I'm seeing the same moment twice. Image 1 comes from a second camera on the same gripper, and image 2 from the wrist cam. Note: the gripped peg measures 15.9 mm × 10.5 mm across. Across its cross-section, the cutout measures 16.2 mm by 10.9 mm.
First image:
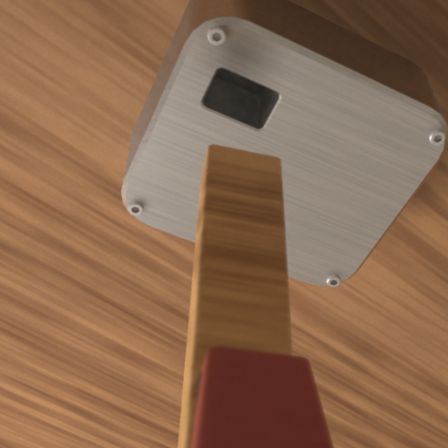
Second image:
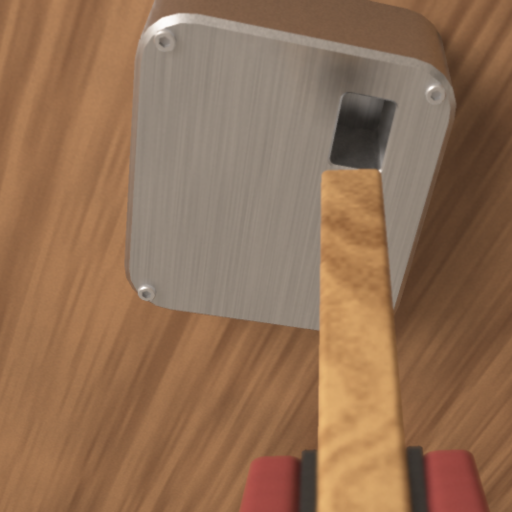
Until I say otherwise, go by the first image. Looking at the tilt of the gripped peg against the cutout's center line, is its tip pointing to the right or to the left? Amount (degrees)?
1° right
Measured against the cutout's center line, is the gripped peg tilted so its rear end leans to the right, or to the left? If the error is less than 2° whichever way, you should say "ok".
ok
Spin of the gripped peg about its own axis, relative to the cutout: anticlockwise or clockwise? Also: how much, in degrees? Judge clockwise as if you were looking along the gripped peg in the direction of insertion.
13° anticlockwise
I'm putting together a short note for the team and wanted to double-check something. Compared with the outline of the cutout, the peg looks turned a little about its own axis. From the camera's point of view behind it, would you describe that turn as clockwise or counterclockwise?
Counterclockwise
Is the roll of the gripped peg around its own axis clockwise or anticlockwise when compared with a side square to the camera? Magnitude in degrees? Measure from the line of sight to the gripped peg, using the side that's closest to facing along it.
12° clockwise
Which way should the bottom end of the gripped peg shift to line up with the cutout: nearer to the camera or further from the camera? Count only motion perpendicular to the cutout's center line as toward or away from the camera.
Nearer
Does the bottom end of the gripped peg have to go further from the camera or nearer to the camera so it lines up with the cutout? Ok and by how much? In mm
2 mm nearer
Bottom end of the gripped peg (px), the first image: [240, 171]
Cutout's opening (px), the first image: [240, 100]
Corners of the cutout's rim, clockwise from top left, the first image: [219, 67], [281, 94], [261, 131], [200, 105]
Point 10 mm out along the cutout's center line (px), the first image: [241, 121]
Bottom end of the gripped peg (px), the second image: [352, 208]
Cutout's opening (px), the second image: [362, 134]
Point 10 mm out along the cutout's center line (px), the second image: [363, 159]
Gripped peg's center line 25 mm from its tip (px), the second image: [355, 291]
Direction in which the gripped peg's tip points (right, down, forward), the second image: [-0.06, -0.64, 0.76]
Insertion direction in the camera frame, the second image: [-0.06, -0.66, 0.75]
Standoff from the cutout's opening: 27 mm
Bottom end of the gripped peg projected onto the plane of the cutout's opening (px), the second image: [350, 135]
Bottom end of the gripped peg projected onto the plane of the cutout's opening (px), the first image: [239, 109]
